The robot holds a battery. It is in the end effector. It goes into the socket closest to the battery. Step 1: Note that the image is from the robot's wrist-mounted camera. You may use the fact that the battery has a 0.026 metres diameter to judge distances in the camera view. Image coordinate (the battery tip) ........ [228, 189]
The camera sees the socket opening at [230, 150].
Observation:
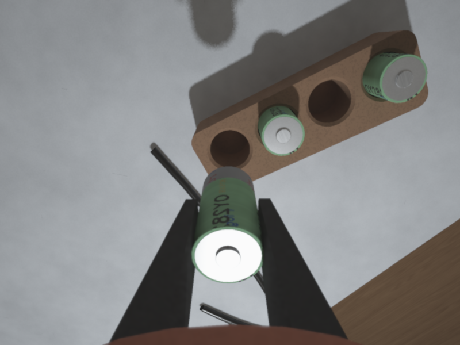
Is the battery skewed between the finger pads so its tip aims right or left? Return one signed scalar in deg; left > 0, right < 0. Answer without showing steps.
0

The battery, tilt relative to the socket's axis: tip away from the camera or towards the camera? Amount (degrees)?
towards, 1 deg

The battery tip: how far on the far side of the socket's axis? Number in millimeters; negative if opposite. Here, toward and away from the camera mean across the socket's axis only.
1
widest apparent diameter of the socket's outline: 40 px
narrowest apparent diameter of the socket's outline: 38 px
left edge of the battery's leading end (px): [202, 188]
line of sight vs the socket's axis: 19 deg
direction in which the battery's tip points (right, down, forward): [0.00, -0.43, 0.90]
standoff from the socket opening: 58 mm
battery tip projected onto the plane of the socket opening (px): [229, 151]
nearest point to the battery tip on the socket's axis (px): [229, 188]
